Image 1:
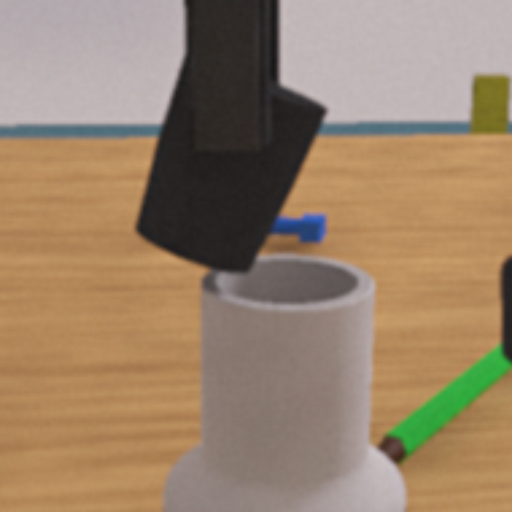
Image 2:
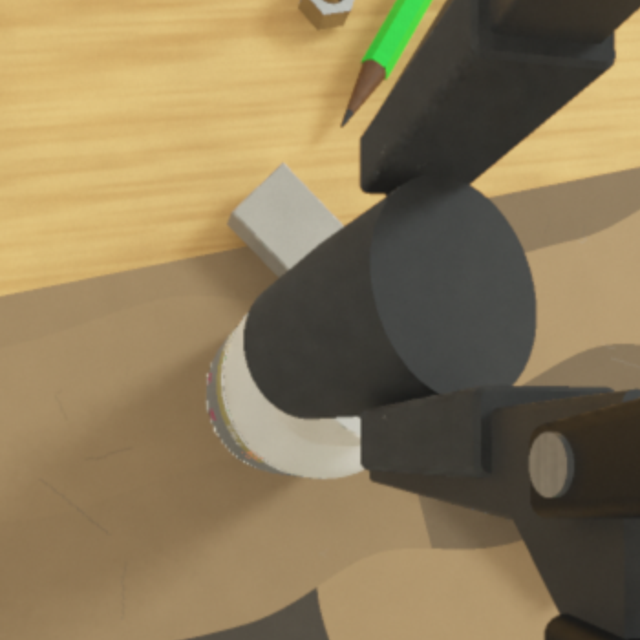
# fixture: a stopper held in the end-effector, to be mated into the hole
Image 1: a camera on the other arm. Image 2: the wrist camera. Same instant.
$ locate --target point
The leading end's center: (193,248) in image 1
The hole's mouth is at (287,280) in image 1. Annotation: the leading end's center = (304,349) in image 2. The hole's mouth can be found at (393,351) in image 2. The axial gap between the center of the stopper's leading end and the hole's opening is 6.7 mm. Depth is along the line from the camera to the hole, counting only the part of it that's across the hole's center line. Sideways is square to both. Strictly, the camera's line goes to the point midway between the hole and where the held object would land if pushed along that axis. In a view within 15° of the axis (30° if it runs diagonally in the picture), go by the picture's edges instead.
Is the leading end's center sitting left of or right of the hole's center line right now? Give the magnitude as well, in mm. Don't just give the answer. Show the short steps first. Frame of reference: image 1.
Leading end at (193,248), hole at (287,280)
Gap along the axis ≈ 6.7 mm
Pushed straight in, it lands at (193,280)
Its miss has a component of 94.1 px left
Scale that way ≈ 4.95 px/mm
Offset = 94.1 / 4.95 = 19.0 mm
=> 19.0 mm left

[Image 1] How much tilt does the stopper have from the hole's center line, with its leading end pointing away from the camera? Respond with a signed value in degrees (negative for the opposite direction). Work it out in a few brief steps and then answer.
If it were straight, the stopper would be seen about 73° from end-on
It's seen about 77° from end-on
Its rear end leans 77 - 73 = 4° away from the camera, so its leading end points toward the camera
=> -4

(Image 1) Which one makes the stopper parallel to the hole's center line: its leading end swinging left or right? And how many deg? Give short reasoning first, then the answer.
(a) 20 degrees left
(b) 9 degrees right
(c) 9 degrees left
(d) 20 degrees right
Leading end at (193,248)
20 mm back along its center line: (228,155)
If it were straight, that would be at (192,150)
The difference has a component of 35.9 px right
At about 5.1 px/mm, that's 35.9 / 5.1 = 7.0 mm
Its rear end leans asin(7.0 / 20) = 20° that way, so its leading end points left
=> d
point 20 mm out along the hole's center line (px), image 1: (288,184)
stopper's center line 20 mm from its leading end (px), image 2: (380,319)
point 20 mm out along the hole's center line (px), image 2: (439,332)
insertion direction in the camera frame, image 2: [-0.17, 0.01, 0.98]
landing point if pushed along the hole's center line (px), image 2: (295,355)

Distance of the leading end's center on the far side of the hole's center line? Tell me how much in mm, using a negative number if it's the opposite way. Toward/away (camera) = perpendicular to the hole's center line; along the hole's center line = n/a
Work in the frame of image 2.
-17.6

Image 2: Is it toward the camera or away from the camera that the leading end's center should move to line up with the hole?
away
